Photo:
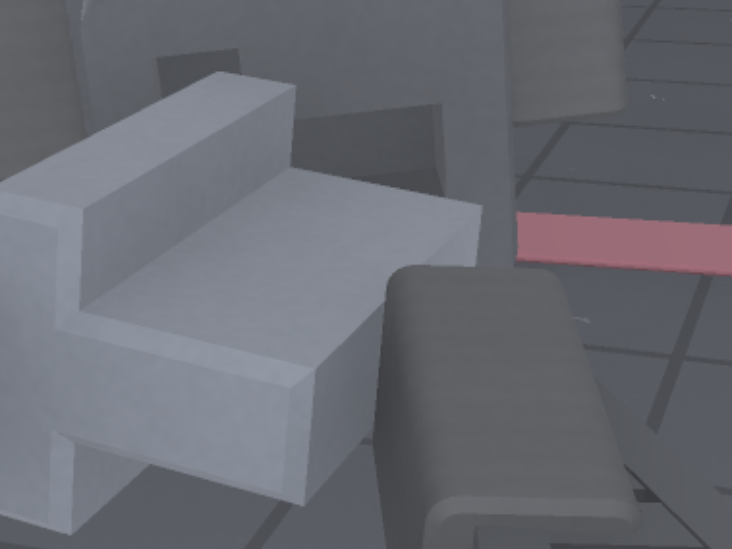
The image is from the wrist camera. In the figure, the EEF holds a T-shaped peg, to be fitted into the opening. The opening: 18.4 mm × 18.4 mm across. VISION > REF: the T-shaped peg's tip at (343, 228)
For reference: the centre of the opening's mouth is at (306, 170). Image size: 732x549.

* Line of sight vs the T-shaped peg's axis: 27.5°

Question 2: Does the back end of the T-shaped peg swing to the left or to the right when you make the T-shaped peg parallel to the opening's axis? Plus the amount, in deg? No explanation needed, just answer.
Right, 24.1°

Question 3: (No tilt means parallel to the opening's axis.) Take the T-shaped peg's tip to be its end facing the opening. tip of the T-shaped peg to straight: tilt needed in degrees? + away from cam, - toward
-13.7°

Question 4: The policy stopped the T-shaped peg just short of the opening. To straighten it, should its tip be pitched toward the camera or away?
Its tip should be pitched toward the camera.
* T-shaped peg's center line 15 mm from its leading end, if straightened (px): (366, 351)
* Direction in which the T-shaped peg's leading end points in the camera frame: [0.41, -0.27, 0.87]

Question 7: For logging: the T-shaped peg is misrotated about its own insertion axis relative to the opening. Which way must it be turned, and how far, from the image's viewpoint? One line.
counterclockwise 8.4 degrees

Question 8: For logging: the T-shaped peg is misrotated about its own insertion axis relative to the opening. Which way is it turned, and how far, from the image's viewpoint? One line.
clockwise 8.4 degrees
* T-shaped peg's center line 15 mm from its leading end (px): (249, 305)
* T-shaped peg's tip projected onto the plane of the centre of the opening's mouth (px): (337, 193)

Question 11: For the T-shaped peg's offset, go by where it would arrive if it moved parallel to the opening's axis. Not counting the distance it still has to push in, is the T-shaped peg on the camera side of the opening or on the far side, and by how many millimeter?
On the far side, 2.1 mm.

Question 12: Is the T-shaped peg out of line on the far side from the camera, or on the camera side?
On the far side from the camera, 2.1 mm.
